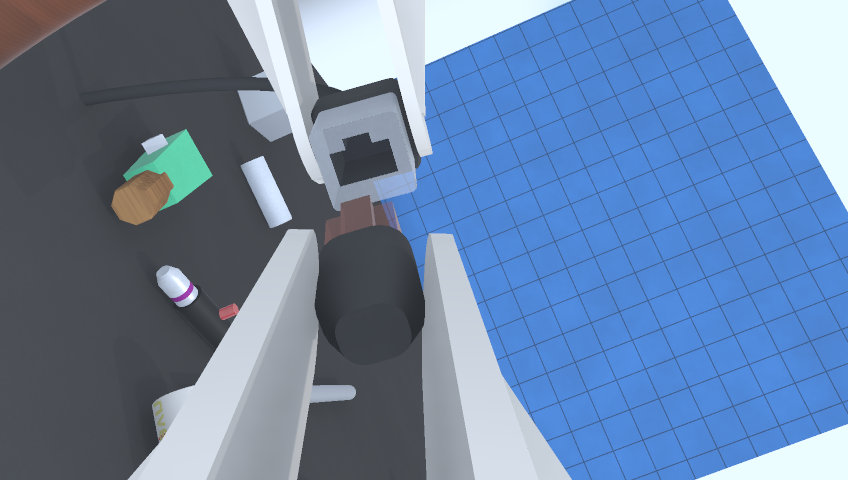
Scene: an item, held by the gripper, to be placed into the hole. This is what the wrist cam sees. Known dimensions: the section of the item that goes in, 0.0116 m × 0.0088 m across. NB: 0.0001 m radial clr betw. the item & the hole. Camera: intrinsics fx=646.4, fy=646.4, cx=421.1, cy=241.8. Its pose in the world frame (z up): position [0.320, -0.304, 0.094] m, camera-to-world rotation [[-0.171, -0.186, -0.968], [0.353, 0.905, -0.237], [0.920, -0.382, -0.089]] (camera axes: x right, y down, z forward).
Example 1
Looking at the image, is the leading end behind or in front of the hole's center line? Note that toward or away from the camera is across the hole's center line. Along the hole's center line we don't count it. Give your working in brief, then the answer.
Leading end at (364, 227), hole at (364, 162)
Gap along the axis ≈ 19.2 mm
Pushed straight in, it lands at (368, 187)
Its miss has a component of 24.1 px away from the viewer
Scale that way ≈ 4.83 px/mm
Offset = 24.1 / 4.83 = 5.0 mm
So: Behind

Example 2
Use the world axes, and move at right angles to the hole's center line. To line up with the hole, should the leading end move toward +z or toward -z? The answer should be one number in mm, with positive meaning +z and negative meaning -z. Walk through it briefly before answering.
Move to the right ≈ -1.4 mm, along [-0.28, 0.43, 0.86]
Move away from the viewer ≈ -5.0 mm, along [-0.55, 0.66, -0.51]
z: -1.4 × 0.86 + -5.0 × -0.51 = 1.3 mm
So: +1.3

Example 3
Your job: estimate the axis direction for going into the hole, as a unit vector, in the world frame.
[-0.79, -0.62, 0.05]

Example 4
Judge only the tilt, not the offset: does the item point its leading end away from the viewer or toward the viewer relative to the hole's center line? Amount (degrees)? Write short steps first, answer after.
If it were straight, the item would be seen about 24° from end-on
It's seen about 23° from end-on
Its back end leans 24 - 23 = 1° toward the viewer, so its leading end points away from the viewer
So: Away, 1°

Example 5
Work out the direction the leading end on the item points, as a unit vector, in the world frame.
[-0.78, -0.62, -0.03]

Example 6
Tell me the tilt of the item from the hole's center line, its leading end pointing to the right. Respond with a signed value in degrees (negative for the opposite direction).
-4

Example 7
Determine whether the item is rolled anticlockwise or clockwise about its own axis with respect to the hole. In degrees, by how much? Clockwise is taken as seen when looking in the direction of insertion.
0°
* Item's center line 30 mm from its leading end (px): (372, 317)
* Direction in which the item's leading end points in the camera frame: [-0.11, -0.41, 0.91]
